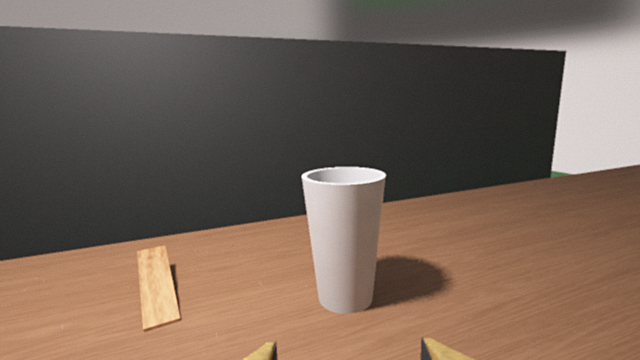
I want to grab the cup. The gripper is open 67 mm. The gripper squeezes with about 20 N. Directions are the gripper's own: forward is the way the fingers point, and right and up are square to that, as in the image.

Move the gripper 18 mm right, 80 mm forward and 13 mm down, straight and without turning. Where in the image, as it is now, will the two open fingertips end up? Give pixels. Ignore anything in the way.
(317, 287) and (411, 284)

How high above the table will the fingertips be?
42 mm

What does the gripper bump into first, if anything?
Nothing

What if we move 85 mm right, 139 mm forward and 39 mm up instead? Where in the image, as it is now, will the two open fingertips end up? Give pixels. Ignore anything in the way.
(394, 192) and (473, 189)

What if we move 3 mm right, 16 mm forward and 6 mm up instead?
(285, 321) and (416, 317)

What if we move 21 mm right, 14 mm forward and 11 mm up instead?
(321, 314) and (455, 311)

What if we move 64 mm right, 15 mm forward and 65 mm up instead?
(410, 207) and (554, 202)

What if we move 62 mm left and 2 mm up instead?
(144, 354) and (287, 350)

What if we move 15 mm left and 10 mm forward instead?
(250, 340) and (385, 336)
